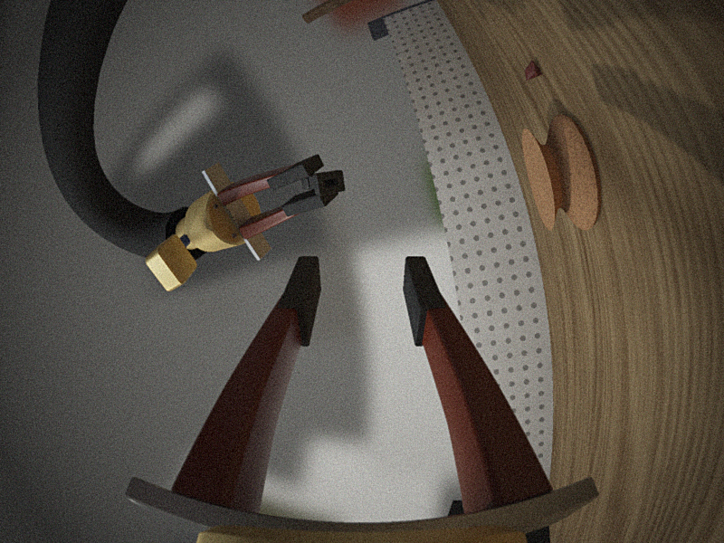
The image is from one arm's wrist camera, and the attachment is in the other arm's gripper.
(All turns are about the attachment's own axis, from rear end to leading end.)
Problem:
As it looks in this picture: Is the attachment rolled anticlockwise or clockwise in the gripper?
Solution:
Clockwise
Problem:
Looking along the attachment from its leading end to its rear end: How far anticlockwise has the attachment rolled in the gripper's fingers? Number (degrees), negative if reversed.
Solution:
-19
